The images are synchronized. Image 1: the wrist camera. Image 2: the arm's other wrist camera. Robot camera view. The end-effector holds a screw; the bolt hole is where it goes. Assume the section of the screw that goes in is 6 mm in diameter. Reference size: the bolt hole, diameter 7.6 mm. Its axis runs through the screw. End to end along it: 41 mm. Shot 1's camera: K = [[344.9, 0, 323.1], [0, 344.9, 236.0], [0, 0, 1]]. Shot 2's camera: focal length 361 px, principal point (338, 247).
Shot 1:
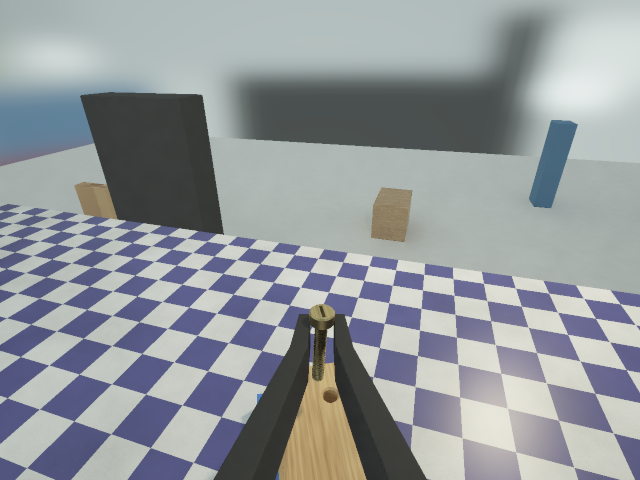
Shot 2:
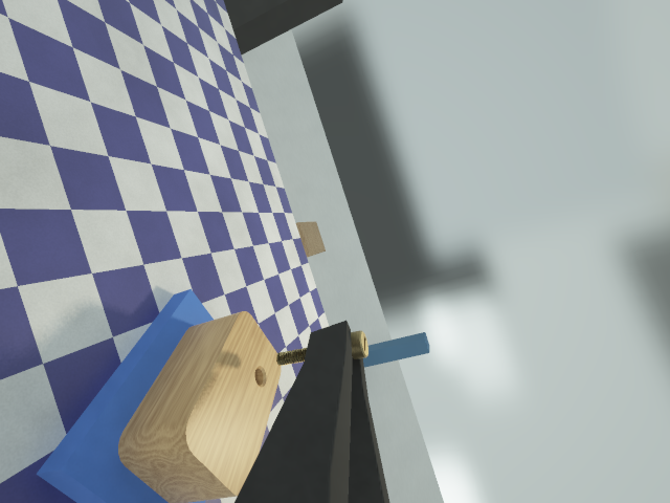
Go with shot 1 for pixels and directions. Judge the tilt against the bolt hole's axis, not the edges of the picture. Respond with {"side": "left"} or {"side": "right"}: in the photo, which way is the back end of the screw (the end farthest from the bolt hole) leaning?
{"side": "right"}
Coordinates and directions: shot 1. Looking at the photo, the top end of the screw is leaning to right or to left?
right
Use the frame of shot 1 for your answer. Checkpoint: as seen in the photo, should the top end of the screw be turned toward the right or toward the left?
left
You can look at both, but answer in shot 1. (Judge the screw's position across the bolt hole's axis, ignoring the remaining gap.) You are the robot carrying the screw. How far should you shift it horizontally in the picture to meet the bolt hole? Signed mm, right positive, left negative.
+6.3 mm
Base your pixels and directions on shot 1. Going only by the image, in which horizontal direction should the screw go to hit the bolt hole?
Rightward
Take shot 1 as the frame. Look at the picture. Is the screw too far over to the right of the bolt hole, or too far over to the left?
left
